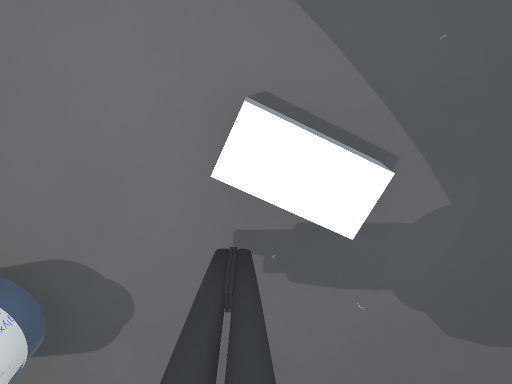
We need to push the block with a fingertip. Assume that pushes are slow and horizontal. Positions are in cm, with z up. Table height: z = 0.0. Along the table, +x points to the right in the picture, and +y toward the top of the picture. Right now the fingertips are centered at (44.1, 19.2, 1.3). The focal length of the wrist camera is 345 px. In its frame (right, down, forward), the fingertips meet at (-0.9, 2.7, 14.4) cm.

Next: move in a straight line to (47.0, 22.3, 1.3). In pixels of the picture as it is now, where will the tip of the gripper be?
(308, 184)

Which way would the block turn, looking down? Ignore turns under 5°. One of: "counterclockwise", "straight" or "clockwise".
counterclockwise
